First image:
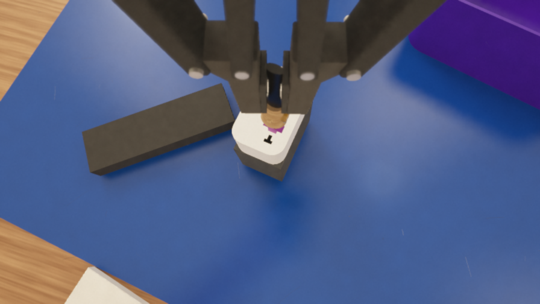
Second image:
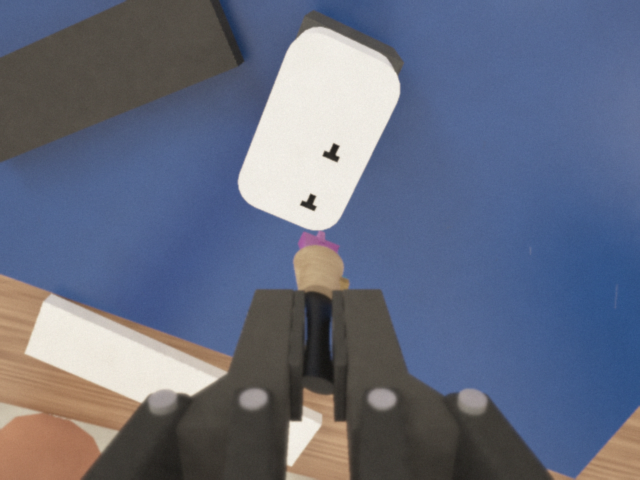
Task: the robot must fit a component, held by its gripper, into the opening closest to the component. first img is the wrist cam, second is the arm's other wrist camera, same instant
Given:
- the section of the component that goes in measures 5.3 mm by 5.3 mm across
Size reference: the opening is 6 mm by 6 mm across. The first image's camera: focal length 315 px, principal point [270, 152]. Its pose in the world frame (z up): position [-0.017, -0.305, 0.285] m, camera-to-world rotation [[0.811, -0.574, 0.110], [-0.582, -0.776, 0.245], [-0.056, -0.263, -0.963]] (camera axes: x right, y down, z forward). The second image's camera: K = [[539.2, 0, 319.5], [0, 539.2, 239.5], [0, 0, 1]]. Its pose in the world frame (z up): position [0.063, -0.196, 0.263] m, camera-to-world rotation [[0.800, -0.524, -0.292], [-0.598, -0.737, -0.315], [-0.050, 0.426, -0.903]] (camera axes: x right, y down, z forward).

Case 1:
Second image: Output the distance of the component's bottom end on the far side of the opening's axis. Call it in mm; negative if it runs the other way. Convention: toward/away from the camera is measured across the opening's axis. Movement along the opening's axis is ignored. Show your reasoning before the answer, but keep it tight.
The second image: tip at [318, 238], opening at [310, 201]
The first image: tip at [273, 128], opening at [268, 139]
Let g be the gap along the axis, d the offset away from the second image's camera, and s the offset to the right in the second image
s ≈ 4.7 mm
In the second image it looks 10.8 mm out along the axis: 0.37 g + 0.93 d - 0.03 s = 10.8
In the first image it looks 5.5 mm out along the axis: 0.31 g - 0.89 d - 0.32 s = 5.5
Solving: g = 26.3 mm, d = 1.3 mm
So: 1.3

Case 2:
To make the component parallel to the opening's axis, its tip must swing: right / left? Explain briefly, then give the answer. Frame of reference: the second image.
Tip at [318, 238]
50 mm back along its center line: [318, 330]
If it were straight, that would be at [307, 329]
The difference has a component of 10.8 px right
At about 4.32 px/mm, that's 10.8 / 4.32 = 2.5 mm
Its tail end leans asin(2.5 / 50) = 3° that way, so its tip points left
So: right
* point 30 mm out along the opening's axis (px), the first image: [265, 123]
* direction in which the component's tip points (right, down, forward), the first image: [0.01, 0.26, 0.97]
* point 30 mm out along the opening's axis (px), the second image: [303, 236]
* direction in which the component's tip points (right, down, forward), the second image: [0.00, -0.43, 0.90]
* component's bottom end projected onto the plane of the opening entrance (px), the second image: [322, 206]
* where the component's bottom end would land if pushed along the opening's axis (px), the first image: [275, 141]
